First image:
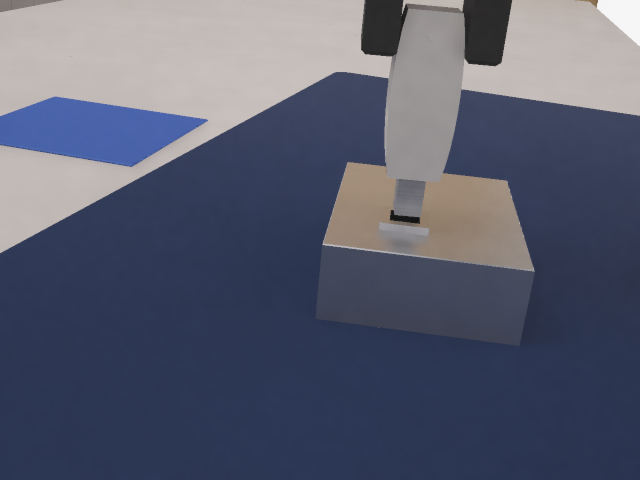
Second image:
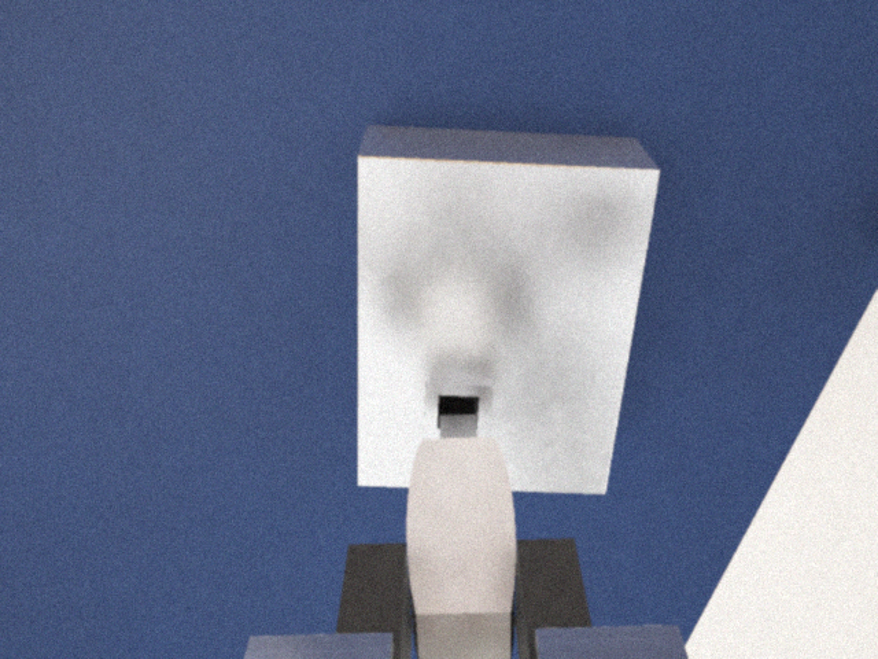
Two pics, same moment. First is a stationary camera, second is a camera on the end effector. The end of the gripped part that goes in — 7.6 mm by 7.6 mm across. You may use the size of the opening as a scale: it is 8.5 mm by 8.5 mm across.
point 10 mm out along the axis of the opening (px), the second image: (458,440)
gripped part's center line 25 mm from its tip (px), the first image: (418,126)
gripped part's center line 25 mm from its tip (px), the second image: (460,506)
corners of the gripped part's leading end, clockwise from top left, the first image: (392,205), (418,208), (420,217), (393,215)
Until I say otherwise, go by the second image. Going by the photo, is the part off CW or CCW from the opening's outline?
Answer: It's off 4° CCW.
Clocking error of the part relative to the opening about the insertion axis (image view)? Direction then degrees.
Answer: CCW 4 deg
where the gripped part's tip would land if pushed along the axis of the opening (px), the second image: (457,422)
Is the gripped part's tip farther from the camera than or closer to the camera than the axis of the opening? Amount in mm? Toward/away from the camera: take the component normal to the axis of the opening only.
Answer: 2 mm farther
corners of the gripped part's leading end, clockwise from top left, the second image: (439,414), (475,413), (476,443), (440,444)
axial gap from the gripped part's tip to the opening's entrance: 3 mm
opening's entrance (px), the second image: (457,413)
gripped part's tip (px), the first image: (406,211)
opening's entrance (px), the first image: (405,216)
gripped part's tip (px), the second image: (458,429)
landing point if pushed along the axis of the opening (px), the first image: (405,219)
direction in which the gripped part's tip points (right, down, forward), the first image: [-0.08, 0.92, 0.39]
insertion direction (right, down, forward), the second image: [-0.01, -0.46, 0.89]
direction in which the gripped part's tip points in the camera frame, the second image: [-0.01, -0.46, 0.89]
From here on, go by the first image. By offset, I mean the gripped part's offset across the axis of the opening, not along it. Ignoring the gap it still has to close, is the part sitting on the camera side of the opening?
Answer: Yes
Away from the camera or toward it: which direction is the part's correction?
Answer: Away from the camera.
